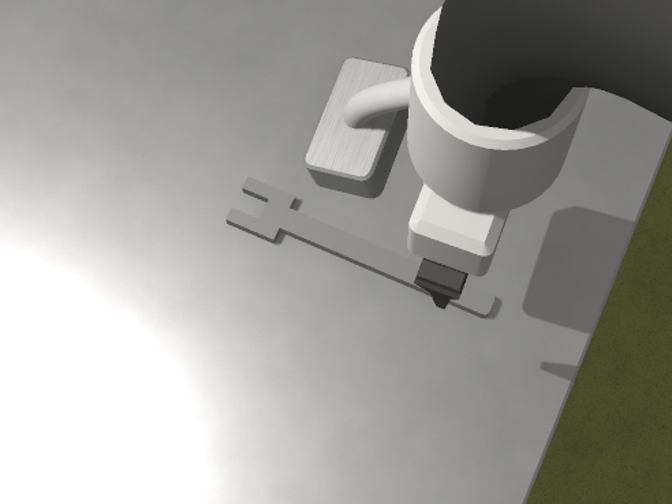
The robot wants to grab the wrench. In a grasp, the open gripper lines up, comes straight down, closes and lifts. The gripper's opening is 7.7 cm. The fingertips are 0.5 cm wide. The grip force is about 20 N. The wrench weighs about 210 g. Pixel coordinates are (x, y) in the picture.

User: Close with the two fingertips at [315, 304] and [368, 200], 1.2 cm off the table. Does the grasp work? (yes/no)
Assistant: no
